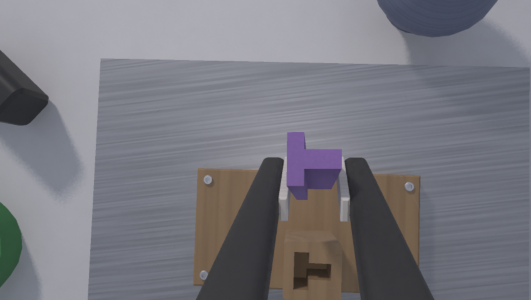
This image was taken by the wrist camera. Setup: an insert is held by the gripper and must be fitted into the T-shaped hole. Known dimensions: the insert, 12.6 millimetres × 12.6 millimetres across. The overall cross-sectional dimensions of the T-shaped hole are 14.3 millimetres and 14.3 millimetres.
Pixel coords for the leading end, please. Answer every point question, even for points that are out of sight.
[314, 183]
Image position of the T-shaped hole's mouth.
[312, 271]
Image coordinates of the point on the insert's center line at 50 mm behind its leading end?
[314, 166]
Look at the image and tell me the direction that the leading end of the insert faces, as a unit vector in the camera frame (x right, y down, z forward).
[0.10, 0.16, 0.98]
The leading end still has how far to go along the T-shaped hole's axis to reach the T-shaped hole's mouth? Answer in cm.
Hard to tell when looking along the axis: probably 0.00 to 1.70 cm. A side view would help.
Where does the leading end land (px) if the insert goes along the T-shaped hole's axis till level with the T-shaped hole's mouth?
[312, 182]
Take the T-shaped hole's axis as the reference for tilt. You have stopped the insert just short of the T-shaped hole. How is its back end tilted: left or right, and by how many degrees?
Left, 2.8°
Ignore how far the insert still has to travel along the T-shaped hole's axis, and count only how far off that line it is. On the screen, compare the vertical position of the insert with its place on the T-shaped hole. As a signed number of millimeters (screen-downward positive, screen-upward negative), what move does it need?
+34.1 mm
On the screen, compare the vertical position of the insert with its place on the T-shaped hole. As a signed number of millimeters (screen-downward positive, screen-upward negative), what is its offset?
-34.1 mm
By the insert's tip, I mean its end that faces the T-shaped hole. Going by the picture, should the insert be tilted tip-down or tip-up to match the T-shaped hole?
tip-up
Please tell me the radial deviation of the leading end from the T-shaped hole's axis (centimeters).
3.41 cm
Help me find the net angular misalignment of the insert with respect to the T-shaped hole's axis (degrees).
6.4°
